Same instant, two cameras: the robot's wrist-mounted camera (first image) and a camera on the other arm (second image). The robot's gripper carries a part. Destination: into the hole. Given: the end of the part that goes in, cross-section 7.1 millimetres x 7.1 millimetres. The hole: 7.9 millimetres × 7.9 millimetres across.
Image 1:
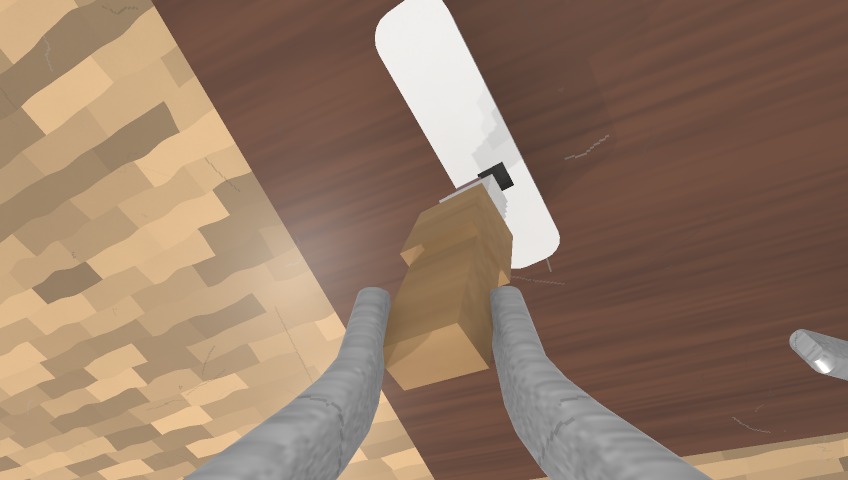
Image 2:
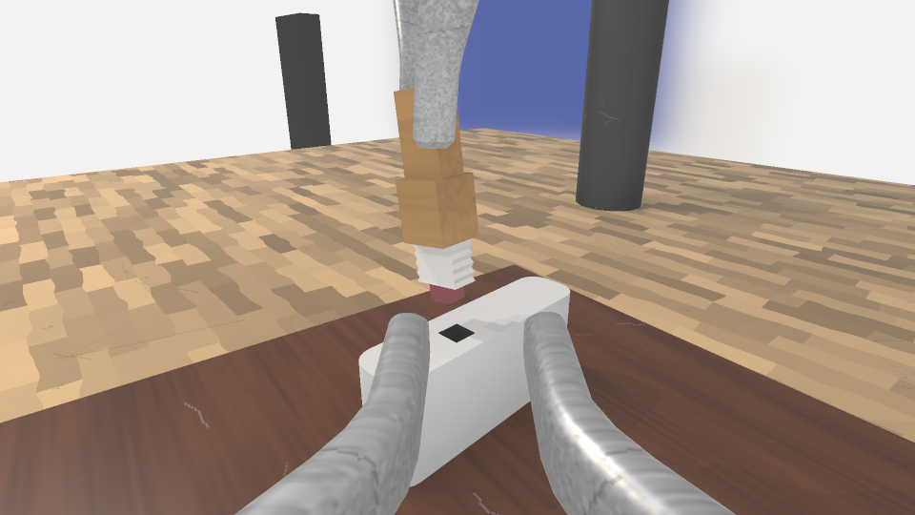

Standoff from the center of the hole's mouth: 8.5 mm
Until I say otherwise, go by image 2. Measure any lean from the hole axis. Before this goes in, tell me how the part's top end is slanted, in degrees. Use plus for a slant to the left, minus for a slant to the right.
+6°
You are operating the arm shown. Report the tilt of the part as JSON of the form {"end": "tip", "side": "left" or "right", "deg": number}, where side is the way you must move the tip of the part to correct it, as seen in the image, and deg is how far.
{"end": "tip", "side": "left", "deg": 6}
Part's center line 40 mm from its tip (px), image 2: (432,164)
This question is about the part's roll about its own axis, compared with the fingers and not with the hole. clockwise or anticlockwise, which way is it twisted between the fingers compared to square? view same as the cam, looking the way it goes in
anticlockwise
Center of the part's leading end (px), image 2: (448,298)
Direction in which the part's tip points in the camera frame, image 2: [0.10, 0.96, 0.27]
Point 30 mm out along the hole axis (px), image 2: (456,236)
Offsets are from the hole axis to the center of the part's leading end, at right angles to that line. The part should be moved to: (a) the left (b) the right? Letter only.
b
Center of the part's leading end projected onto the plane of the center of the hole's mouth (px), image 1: (474,182)
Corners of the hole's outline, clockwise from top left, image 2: (437,333), (456,323), (475,332), (456,342)
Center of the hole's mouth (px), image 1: (495,179)
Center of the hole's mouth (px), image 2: (456,332)
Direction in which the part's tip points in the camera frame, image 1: [0.22, -0.50, 0.84]
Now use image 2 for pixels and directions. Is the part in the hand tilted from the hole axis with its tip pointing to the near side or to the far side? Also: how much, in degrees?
Near side, 6 degrees
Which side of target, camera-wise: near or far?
Far.
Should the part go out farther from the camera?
No
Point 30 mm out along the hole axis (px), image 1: (503,221)
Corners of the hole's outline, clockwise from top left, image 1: (477,174), (502,161), (514,185), (489,197)
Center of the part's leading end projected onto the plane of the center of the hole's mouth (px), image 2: (448,323)
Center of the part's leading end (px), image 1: (475,192)
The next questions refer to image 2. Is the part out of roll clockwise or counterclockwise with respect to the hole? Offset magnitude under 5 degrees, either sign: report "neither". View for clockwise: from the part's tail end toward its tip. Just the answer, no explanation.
neither
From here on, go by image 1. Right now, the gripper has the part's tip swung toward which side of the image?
Right
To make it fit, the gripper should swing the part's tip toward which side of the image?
Left
